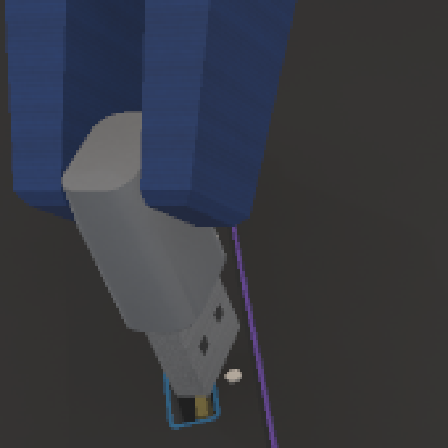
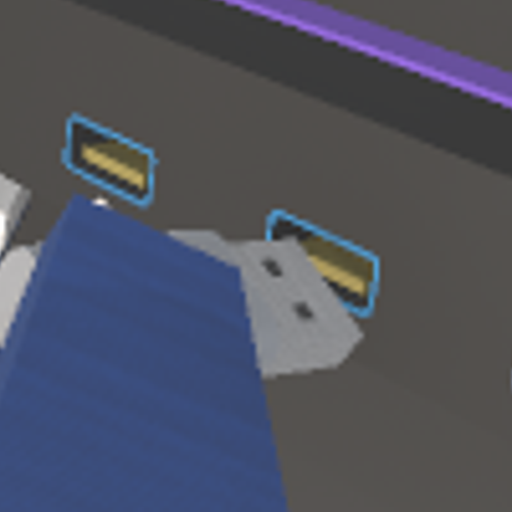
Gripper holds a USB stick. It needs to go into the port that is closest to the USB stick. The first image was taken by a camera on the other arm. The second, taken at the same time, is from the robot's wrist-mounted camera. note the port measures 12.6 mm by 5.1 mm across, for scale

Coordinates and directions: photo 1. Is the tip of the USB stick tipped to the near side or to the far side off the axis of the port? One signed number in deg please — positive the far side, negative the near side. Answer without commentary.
3
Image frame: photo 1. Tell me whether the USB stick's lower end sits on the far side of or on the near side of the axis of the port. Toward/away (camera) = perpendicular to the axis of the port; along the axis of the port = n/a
far side
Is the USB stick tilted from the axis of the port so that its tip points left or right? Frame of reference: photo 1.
right
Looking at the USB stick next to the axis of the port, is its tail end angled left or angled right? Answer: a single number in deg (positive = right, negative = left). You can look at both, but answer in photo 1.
-7
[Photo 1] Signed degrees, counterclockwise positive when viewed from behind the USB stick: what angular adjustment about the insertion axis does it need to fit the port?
+26
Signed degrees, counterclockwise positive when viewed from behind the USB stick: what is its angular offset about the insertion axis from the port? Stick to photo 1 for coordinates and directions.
-26
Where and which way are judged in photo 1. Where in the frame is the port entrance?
(190, 386)
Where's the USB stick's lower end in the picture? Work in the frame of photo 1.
(209, 361)
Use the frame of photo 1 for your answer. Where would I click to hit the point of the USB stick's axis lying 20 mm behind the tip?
(154, 240)
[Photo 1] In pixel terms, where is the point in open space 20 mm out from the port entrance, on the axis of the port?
(154, 256)
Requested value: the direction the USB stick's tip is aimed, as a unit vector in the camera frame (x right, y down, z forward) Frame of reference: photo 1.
[0.20, 0.72, 0.67]
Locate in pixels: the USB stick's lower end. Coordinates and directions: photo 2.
(317, 301)
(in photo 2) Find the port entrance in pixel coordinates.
(320, 262)
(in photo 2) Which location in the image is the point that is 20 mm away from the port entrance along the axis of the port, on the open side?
(164, 307)
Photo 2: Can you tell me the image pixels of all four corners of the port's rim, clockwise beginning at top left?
(274, 213), (376, 261), (366, 312), (267, 263)
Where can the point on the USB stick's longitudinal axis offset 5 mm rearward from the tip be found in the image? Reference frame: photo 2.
(280, 305)
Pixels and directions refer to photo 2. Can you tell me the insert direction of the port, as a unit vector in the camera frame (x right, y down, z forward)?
[0.68, -0.17, 0.71]
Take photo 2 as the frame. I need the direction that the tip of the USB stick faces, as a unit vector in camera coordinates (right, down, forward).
[0.70, -0.04, 0.72]
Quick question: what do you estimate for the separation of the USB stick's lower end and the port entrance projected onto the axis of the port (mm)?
1.8 mm
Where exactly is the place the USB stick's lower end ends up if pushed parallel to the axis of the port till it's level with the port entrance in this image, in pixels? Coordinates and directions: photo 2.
(330, 297)
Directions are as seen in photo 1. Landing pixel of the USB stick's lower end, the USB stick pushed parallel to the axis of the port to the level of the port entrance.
(211, 372)
